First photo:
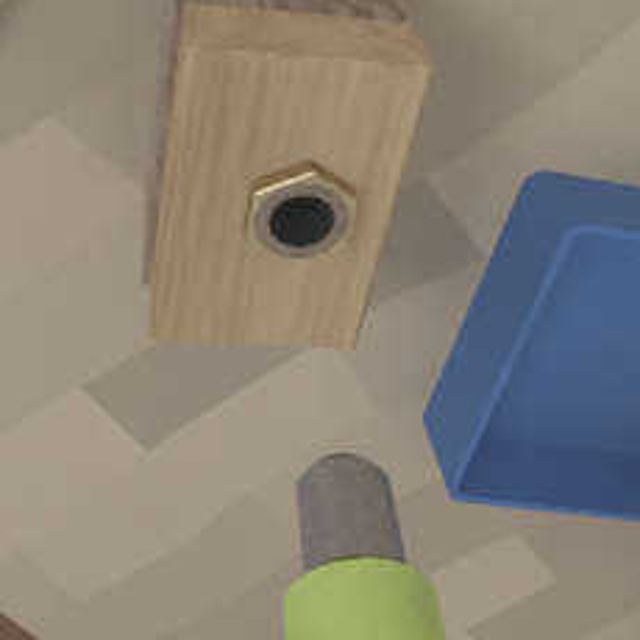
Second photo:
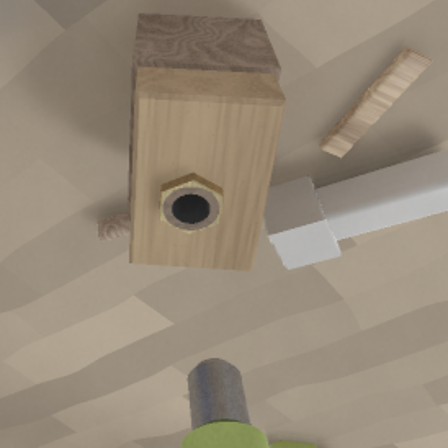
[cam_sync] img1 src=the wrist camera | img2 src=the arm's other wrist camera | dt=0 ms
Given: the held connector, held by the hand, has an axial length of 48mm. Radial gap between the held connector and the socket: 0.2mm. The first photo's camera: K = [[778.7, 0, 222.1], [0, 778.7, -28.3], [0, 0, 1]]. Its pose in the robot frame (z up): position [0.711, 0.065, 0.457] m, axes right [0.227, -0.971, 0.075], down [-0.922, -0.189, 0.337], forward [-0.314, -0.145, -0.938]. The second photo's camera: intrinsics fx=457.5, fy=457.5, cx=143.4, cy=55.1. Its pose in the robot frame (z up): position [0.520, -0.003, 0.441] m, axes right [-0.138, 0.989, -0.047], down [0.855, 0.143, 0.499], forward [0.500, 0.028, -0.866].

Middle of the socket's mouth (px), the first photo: [302, 221]
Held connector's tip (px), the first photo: [340, 473]
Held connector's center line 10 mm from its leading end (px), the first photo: [354, 562]
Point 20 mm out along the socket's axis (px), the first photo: [322, 312]
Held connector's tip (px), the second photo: [213, 369]
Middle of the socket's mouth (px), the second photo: [190, 209]
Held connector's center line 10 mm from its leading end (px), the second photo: [220, 422]
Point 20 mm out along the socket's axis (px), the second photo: [194, 263]
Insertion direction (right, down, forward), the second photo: [0.04, -0.42, 0.91]
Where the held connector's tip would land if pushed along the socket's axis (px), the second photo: [199, 213]
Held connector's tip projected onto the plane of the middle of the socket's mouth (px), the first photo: [288, 214]
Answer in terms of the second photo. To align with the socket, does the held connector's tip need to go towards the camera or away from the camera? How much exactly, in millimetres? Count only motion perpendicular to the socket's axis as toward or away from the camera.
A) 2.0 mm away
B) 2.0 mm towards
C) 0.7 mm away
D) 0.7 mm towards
B
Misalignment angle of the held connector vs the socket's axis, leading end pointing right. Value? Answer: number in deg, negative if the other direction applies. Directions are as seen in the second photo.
-3
